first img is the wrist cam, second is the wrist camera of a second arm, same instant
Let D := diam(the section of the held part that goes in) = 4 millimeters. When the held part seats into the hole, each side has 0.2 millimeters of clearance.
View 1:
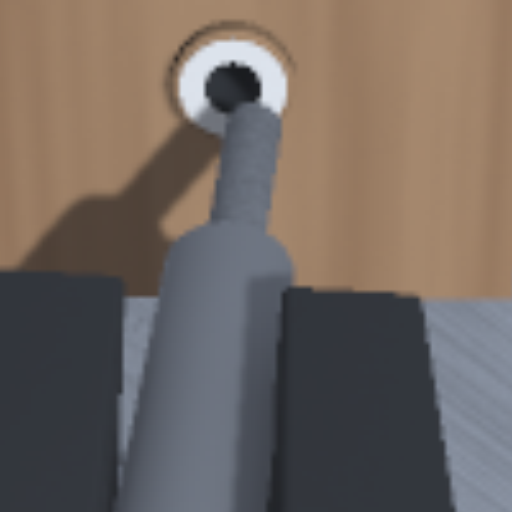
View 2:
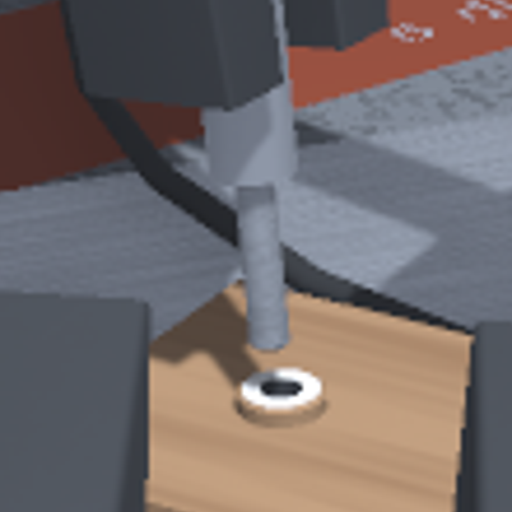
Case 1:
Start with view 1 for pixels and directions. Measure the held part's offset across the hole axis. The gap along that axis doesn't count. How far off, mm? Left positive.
-1.7 mm
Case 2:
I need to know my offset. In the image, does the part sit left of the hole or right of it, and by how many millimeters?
Right of it, 1.7 mm
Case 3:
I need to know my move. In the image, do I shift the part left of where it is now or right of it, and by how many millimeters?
Left of it, 1.7 mm
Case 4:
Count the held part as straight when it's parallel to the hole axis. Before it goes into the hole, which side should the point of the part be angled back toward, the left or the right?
It should be angled back toward the left.
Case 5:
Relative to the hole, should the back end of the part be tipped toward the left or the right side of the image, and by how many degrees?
Toward the right side, 4.3 degrees
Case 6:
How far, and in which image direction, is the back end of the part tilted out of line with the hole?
4.3° to the left
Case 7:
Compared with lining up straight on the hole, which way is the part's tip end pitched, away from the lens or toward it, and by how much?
Toward the lens, 7.3°
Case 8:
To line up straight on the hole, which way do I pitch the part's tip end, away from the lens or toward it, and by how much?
Away from the lens, 7.3°
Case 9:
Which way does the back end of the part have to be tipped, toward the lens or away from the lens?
Toward the lens
